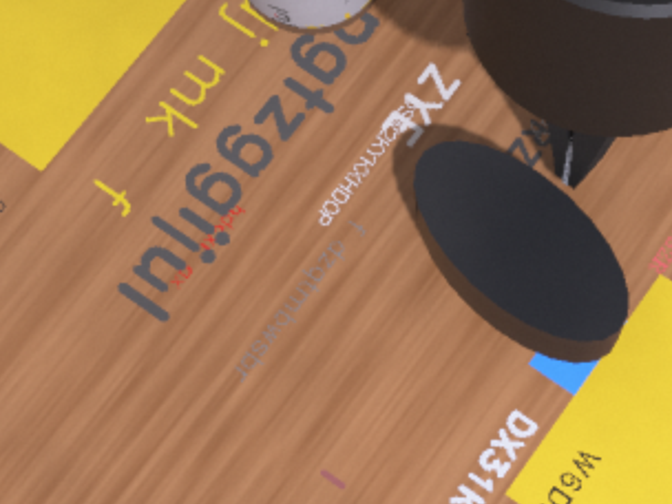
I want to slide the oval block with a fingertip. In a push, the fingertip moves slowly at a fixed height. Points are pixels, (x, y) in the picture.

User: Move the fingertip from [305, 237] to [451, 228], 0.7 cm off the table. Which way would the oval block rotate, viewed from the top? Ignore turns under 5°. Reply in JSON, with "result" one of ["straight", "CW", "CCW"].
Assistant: {"result": "CW"}

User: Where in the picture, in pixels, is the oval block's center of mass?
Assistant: [518, 253]

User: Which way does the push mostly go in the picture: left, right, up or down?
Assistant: right
